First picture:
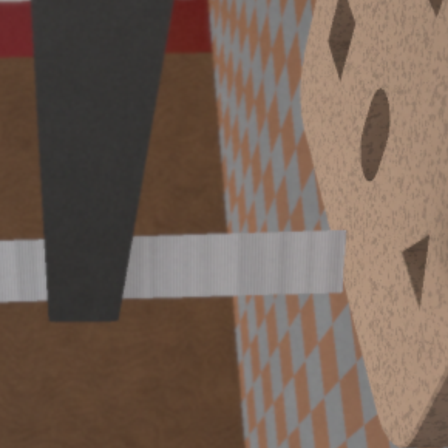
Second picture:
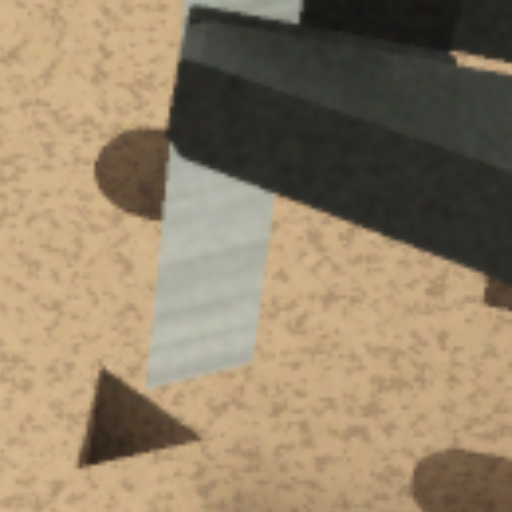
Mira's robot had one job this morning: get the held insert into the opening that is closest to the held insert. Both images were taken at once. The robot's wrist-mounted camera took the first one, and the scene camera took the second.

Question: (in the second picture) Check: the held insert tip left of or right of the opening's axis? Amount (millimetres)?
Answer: right, 3.4 mm

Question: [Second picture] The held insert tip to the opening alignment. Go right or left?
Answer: left
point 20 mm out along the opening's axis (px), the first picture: (258, 267)
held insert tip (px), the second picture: (187, 353)
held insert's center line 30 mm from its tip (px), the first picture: (98, 263)
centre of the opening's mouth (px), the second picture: (128, 423)
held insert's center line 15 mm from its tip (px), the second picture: (204, 205)
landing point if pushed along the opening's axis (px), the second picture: (170, 445)
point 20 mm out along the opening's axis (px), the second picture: (157, 242)
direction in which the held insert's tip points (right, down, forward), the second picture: [0.02, 0.55, 0.83]
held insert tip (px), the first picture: (340, 255)
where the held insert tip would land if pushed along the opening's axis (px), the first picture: (426, 254)
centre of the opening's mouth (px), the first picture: (416, 265)

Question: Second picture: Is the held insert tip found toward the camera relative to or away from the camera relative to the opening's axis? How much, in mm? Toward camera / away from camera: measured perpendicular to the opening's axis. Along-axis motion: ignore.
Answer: toward, 1.4 mm

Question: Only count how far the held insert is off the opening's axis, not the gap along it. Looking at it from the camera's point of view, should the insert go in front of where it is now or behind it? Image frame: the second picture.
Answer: behind
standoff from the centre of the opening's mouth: 10.6 mm

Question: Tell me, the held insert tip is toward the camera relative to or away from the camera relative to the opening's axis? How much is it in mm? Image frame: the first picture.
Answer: toward, 3.4 mm

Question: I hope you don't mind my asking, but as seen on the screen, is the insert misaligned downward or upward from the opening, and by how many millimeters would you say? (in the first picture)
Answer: Upward, 1.3 mm
